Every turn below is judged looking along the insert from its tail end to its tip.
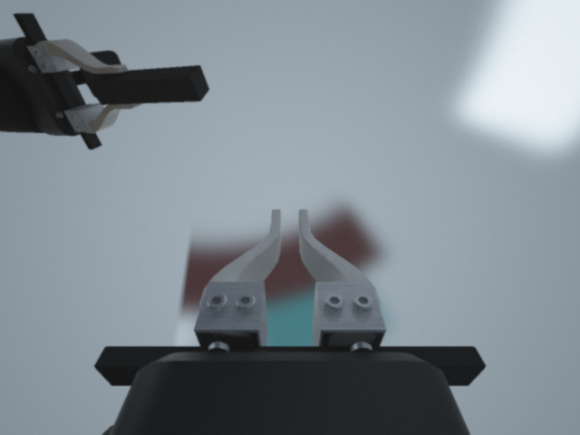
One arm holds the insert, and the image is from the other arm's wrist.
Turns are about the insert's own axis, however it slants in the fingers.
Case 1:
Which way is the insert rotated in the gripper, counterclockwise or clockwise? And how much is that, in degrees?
16° clockwise
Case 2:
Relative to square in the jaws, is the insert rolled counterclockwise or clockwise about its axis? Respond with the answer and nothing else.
clockwise
